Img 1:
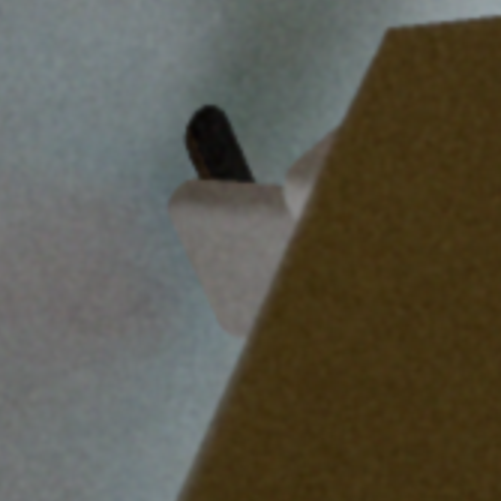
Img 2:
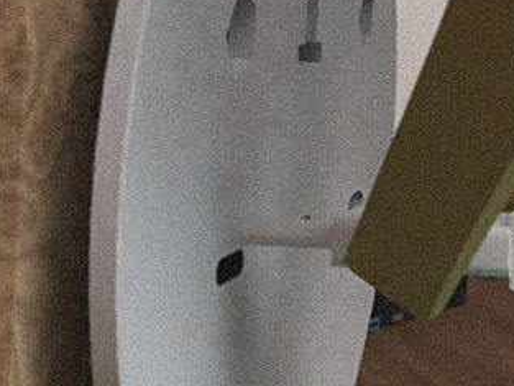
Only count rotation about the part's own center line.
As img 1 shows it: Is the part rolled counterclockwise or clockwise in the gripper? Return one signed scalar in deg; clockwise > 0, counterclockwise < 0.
4

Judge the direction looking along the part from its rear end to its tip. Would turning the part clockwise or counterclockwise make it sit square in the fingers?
counterclockwise
